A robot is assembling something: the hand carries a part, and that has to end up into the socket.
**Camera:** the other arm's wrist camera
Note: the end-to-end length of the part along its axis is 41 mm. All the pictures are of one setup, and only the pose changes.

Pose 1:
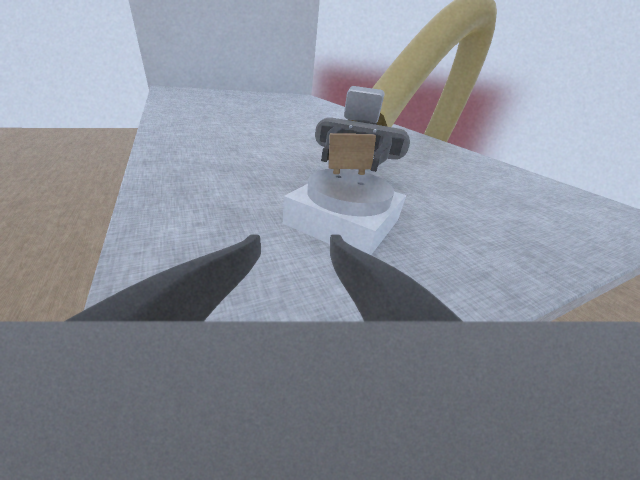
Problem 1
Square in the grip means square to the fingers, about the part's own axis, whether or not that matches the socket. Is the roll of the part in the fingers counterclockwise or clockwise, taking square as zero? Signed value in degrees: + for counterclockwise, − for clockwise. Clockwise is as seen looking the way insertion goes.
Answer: 12.0
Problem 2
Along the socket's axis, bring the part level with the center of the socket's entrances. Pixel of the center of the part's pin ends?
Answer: (347, 179)
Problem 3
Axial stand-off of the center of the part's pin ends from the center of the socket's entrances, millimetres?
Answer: 6 mm

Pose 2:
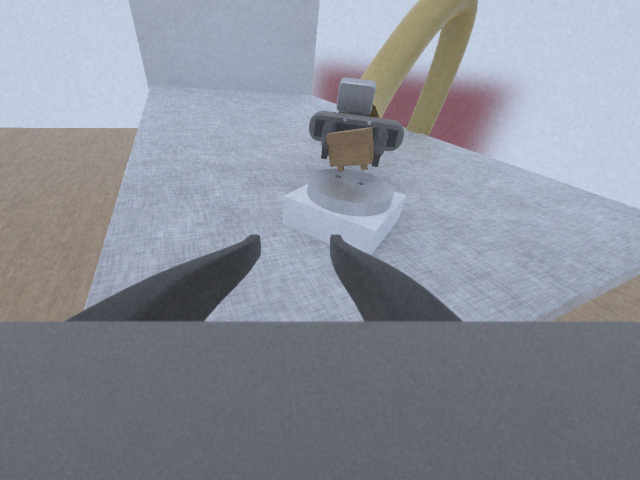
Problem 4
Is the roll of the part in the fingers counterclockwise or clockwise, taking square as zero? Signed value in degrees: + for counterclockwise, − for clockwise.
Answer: -20.8
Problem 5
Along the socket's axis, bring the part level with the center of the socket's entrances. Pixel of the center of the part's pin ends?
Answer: (350, 178)
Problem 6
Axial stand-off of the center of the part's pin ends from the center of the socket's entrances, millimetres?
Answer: 9 mm

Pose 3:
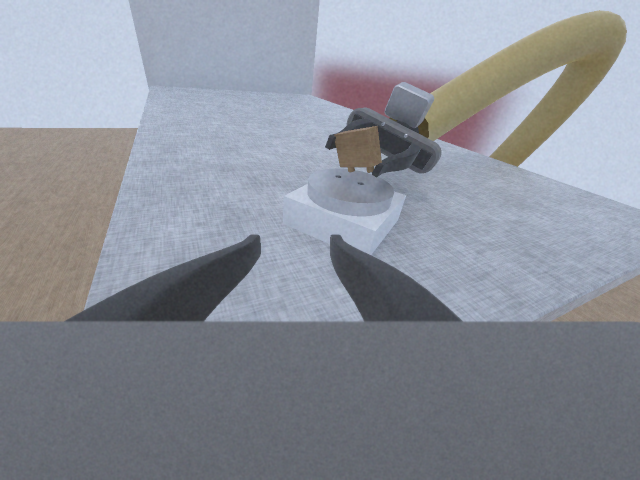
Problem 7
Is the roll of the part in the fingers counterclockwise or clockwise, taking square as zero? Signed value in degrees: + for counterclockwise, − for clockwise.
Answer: -19.5
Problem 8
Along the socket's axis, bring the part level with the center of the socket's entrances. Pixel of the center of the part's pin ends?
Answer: (358, 184)
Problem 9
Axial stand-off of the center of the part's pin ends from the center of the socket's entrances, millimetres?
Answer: 14 mm

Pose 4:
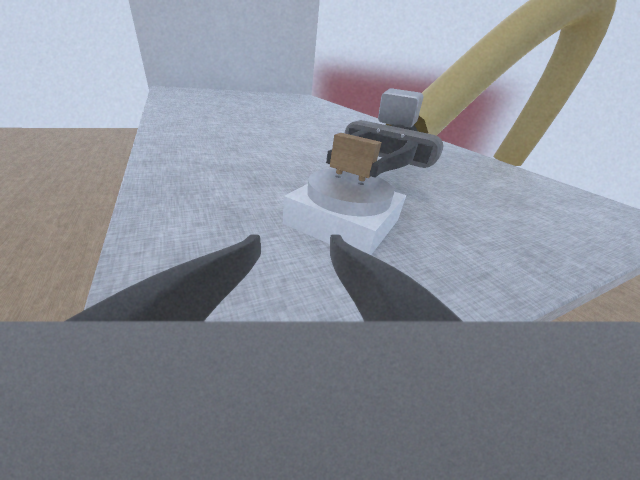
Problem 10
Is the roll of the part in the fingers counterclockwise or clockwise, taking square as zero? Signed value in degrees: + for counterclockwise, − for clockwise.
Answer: 0.0
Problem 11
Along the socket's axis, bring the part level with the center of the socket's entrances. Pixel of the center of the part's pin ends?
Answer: (349, 180)
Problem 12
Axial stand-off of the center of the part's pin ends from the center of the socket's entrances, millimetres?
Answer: 4 mm
